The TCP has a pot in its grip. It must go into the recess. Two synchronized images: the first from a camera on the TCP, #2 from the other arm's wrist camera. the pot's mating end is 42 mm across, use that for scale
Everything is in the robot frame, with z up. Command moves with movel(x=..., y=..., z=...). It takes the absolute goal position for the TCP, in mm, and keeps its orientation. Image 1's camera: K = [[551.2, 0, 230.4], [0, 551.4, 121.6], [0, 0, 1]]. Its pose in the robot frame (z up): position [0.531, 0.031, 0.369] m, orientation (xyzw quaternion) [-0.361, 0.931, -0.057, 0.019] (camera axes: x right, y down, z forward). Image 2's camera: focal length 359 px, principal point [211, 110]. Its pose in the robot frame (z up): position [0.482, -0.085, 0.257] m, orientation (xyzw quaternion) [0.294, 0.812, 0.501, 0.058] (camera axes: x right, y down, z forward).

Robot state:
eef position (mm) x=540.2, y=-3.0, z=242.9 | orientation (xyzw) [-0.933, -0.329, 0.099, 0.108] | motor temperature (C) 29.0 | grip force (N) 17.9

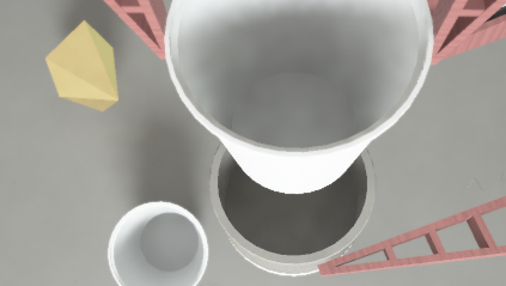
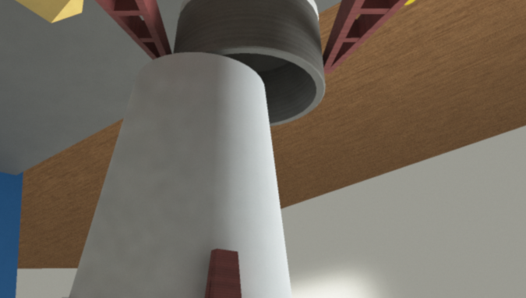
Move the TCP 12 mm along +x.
movel(x=552.2, y=-3.0, z=242.9)
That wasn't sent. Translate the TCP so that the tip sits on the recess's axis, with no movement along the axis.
movel(x=530.8, y=9.3, z=246.7)
